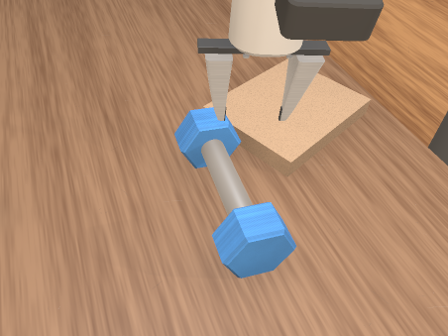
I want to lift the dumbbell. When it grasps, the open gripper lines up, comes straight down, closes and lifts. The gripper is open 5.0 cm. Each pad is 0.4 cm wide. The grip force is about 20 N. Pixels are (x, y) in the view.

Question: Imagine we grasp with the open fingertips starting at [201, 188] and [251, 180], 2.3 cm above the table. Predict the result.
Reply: It's held firmly, and lifts cleanly.
